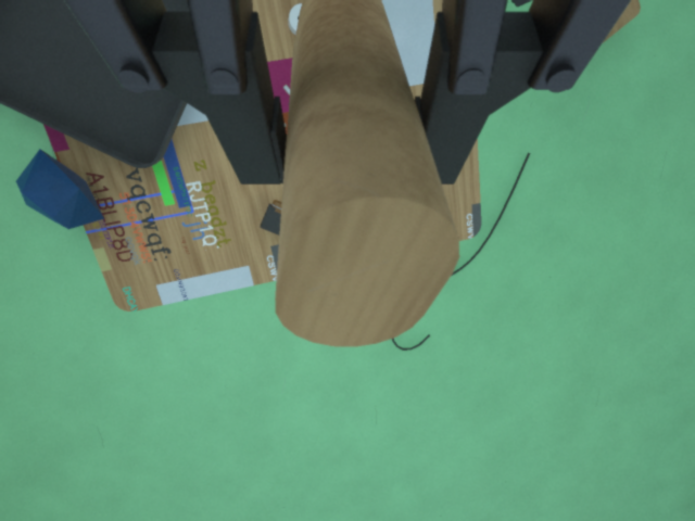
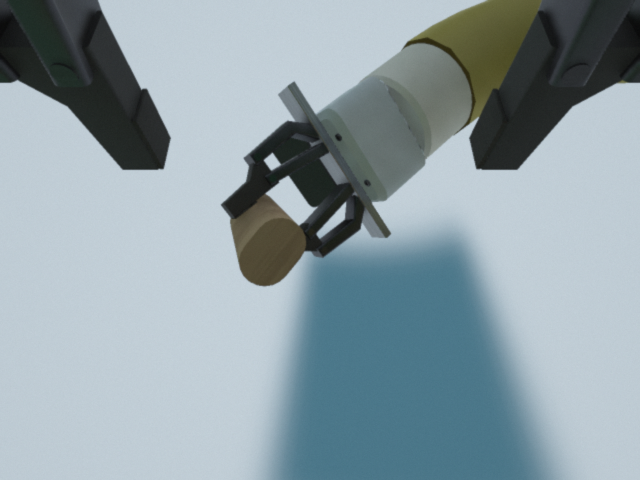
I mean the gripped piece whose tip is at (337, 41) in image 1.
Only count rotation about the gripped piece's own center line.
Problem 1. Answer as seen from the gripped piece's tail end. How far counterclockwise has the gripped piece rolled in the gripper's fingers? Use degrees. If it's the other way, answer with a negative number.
-15

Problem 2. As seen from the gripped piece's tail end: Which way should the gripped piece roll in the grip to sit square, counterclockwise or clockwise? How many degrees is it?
counterclockwise, 15°

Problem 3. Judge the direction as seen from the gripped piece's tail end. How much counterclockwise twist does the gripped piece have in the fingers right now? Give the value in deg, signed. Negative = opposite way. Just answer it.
-15
